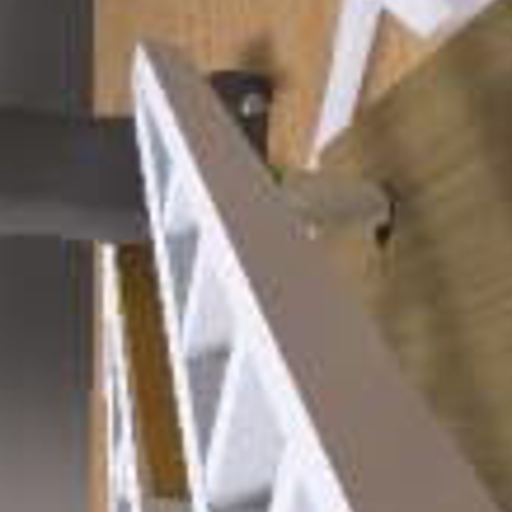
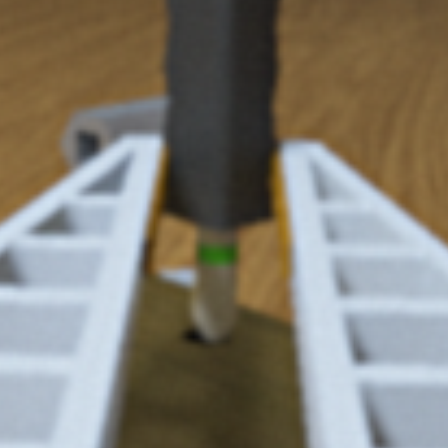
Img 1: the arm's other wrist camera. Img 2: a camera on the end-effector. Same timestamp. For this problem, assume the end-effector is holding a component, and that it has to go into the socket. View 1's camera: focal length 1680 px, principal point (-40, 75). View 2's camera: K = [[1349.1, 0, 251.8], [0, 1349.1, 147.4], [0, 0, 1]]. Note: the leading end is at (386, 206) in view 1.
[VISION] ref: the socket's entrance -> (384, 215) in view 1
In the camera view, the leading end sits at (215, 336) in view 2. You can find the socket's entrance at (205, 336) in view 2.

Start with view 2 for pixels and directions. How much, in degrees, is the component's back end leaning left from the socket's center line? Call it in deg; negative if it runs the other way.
0.4
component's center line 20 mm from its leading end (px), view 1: (180, 187)
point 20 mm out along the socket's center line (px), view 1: (180, 193)
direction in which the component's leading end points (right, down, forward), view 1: [1.00, 0.10, 0.01]
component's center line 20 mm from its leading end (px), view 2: (218, 191)
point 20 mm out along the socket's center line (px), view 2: (209, 190)
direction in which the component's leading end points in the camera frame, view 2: [-0.03, 0.97, 0.23]
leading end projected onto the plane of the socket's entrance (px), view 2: (215, 337)
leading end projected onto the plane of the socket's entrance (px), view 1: (388, 207)
